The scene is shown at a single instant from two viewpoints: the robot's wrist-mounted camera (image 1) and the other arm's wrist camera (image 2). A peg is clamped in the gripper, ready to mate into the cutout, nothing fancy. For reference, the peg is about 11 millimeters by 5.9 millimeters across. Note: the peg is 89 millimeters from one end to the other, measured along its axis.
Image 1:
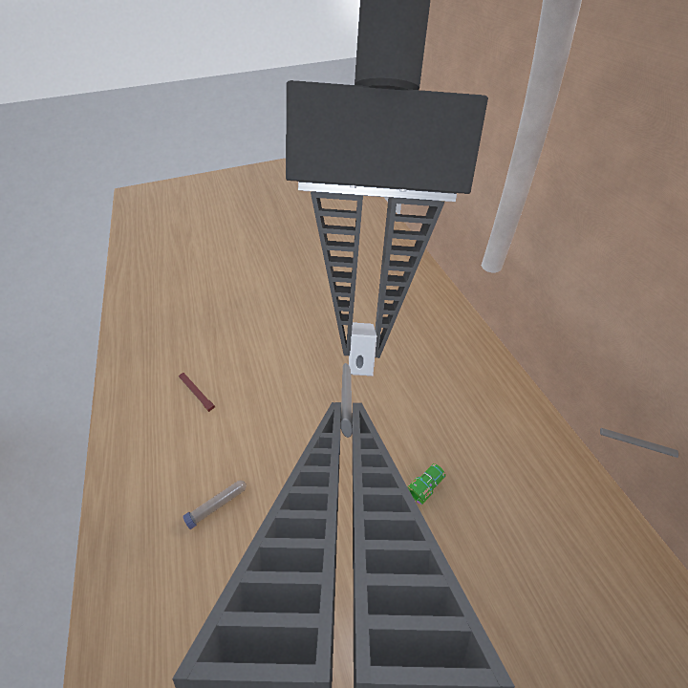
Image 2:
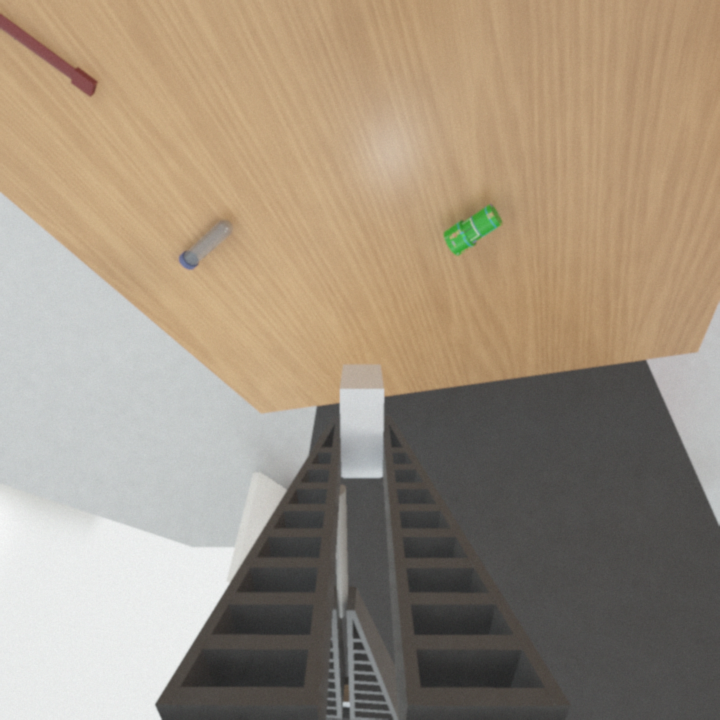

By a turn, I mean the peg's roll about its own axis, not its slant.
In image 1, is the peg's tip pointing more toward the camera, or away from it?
Away

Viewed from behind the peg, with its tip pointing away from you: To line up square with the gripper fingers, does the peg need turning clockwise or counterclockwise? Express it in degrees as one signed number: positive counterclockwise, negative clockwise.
-12

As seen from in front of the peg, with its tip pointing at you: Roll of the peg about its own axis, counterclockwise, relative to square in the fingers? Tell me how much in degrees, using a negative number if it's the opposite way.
-12
